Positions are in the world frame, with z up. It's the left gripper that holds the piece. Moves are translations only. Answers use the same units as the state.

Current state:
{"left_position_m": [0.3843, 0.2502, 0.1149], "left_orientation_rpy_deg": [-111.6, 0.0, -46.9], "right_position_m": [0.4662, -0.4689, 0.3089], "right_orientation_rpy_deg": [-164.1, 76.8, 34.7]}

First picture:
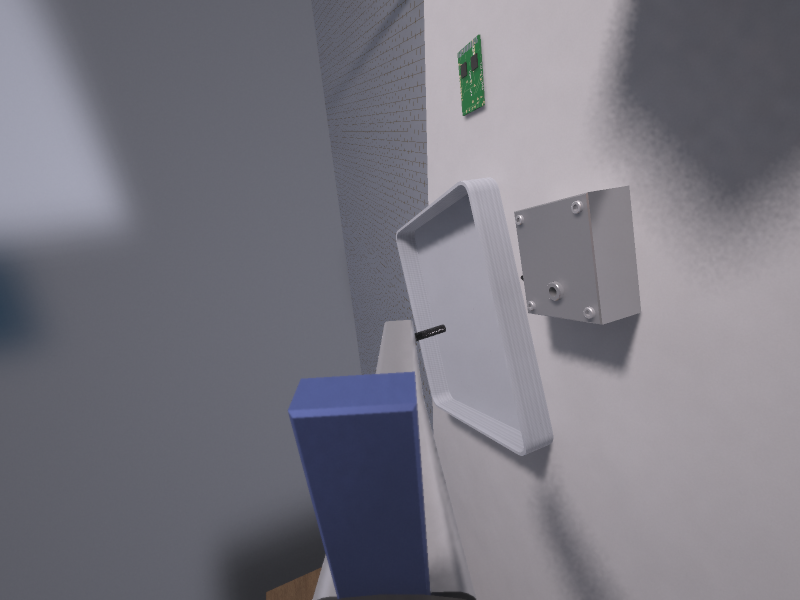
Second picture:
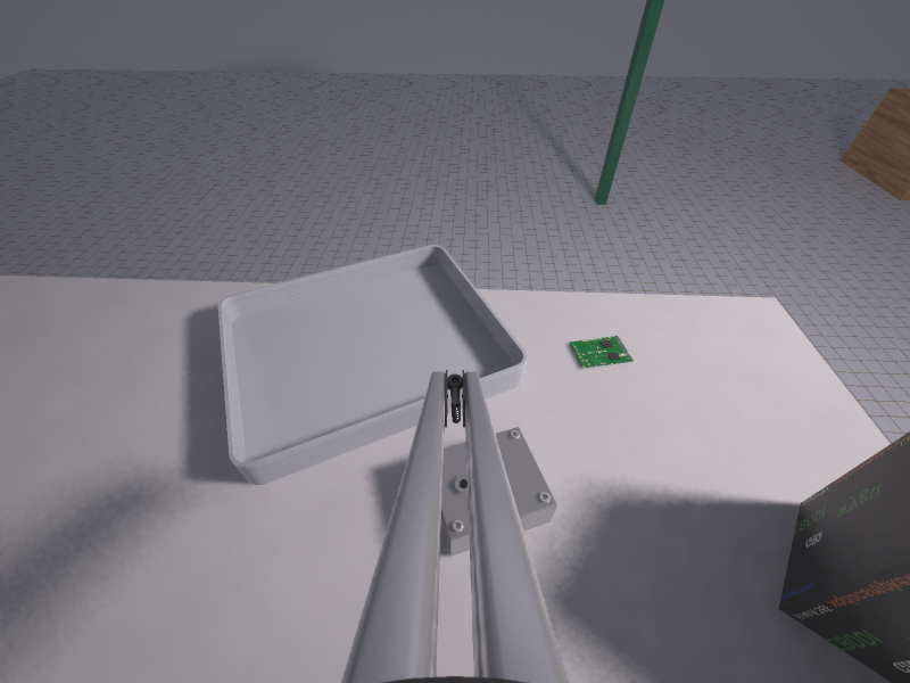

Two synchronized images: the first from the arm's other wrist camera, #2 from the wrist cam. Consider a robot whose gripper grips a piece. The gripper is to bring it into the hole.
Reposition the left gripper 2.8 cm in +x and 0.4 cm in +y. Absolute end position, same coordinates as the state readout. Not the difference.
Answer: [0.4123, 0.2542, 0.1149]
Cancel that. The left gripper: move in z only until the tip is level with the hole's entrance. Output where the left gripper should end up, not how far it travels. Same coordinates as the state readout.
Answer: [0.3843, 0.2502, 0.0501]
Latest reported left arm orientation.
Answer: [-111.6, 0.0, -46.9]
